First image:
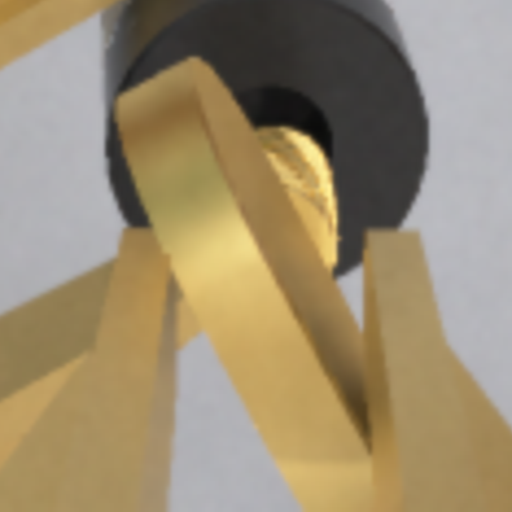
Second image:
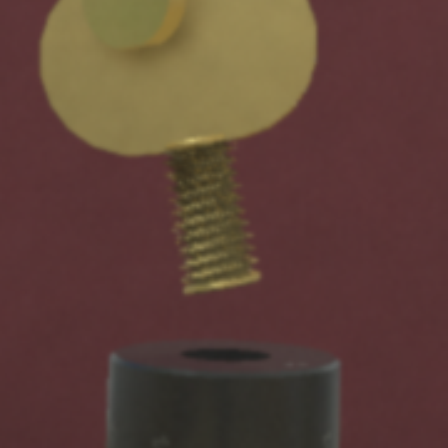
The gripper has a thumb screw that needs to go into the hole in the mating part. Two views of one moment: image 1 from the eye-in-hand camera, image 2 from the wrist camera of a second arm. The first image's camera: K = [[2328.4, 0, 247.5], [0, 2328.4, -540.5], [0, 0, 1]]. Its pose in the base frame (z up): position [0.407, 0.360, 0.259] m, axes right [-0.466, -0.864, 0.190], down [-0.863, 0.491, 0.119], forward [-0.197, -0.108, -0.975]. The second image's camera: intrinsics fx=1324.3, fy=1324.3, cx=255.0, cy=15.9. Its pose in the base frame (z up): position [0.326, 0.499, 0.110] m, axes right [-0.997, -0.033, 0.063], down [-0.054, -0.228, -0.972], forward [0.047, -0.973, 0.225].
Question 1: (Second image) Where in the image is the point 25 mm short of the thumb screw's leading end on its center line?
(178, 39)
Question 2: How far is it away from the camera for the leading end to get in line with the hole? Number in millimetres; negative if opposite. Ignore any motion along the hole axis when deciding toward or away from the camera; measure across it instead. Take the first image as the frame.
0
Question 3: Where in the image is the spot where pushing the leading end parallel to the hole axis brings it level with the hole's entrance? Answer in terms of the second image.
(220, 354)
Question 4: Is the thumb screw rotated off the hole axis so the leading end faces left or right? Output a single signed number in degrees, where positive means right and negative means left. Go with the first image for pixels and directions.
3
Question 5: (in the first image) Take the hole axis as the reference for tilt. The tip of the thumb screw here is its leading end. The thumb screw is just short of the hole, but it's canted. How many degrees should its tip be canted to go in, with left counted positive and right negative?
+3°
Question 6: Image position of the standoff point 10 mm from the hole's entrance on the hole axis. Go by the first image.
(281, 214)
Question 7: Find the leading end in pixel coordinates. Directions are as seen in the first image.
(274, 184)
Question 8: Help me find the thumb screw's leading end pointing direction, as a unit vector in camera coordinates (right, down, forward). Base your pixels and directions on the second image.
[0.18, 0.97, -0.13]
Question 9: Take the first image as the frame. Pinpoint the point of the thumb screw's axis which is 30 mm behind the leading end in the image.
(270, 333)
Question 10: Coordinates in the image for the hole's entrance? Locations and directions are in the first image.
(268, 147)
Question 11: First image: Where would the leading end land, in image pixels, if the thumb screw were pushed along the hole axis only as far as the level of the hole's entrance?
(266, 140)
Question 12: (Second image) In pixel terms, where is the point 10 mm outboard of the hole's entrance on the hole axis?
(228, 251)
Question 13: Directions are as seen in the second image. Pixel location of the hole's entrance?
(225, 354)
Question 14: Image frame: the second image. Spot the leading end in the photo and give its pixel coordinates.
(222, 286)
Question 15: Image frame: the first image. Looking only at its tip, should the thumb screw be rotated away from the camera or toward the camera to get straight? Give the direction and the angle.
Toward the camera, 12°
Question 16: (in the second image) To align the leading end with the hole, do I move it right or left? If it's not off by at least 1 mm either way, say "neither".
neither
